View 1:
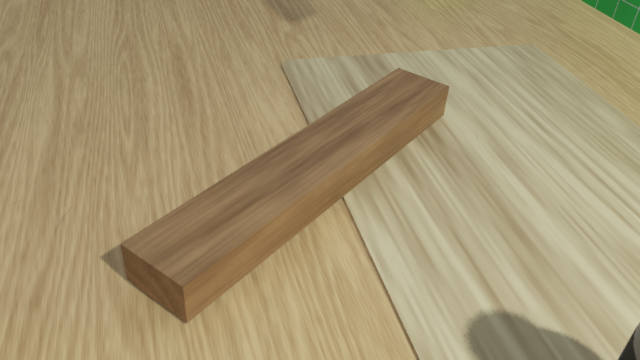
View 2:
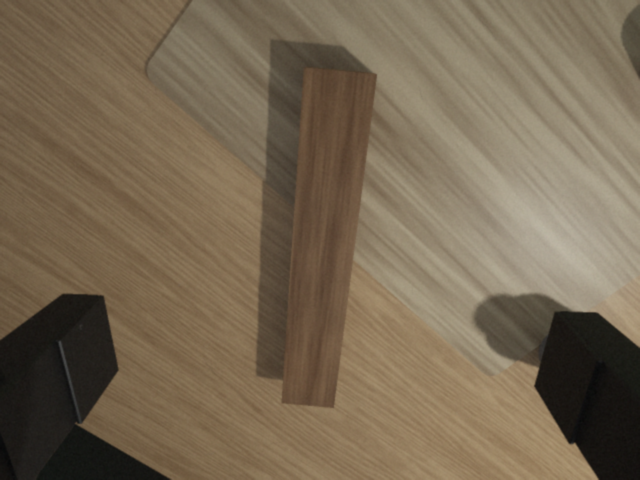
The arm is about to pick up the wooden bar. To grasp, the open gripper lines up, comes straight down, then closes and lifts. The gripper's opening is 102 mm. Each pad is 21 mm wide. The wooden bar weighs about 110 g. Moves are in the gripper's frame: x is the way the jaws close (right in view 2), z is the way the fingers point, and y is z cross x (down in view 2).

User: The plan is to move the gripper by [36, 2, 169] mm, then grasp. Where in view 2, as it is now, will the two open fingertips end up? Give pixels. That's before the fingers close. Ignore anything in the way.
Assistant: [305, 172] and [477, 177]

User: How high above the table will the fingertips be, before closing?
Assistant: 7 mm

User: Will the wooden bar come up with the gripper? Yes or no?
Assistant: No
